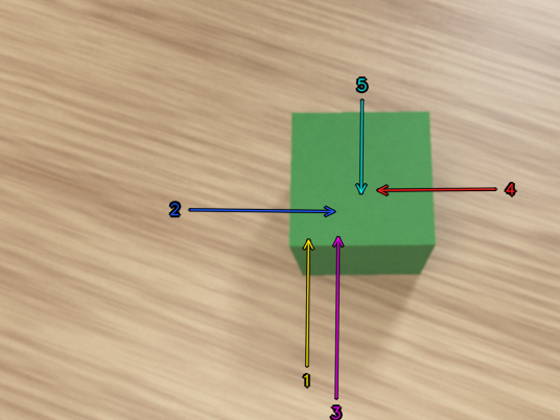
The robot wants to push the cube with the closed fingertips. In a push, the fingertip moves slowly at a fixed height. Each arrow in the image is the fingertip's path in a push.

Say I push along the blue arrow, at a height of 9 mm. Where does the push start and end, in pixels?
From [189, 209] to [333, 211]

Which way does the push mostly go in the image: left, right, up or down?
right

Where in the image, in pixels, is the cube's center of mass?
[361, 200]

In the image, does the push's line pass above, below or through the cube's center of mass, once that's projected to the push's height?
Through it

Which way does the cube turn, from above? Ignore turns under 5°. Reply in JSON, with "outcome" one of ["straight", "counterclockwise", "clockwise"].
{"outcome": "straight"}
